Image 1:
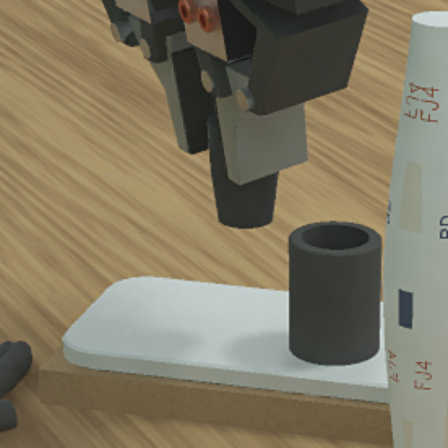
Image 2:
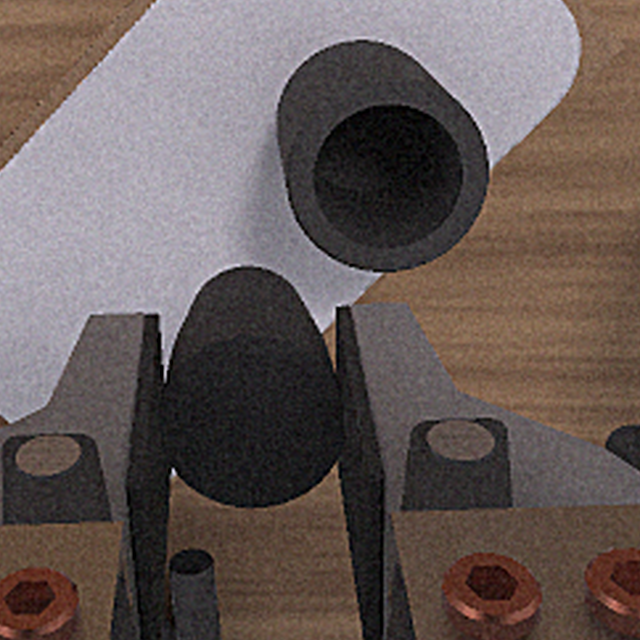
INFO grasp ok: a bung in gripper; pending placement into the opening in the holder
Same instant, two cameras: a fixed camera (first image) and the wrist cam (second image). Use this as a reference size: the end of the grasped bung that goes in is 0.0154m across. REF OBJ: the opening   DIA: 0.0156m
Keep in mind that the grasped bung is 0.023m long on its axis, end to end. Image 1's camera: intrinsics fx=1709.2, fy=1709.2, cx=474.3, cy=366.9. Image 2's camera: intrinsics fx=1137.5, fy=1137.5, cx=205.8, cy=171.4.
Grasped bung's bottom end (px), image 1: [245, 219]
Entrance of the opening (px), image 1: [335, 237]
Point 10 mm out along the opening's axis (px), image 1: [335, 195]
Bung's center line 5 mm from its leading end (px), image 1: [245, 198]
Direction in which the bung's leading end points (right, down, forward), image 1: [-0.04, 0.90, 0.43]
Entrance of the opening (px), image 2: [387, 177]
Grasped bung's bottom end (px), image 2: [247, 321]
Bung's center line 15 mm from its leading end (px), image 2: [250, 381]
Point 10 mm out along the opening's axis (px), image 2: [402, 204]
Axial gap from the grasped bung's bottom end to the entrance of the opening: 2.0 mm
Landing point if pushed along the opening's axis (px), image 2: [247, 314]
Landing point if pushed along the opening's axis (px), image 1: [245, 227]
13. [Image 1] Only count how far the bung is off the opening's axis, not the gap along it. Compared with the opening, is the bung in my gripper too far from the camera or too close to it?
It's too far from the camera.
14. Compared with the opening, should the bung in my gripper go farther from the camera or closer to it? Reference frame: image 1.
It should go closer to the camera.
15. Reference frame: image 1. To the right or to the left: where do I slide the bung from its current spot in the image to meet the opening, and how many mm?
To the right, 20.3 mm
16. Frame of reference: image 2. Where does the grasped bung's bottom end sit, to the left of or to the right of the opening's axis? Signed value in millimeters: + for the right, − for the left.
-17.8
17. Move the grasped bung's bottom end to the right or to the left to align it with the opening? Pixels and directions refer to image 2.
Right
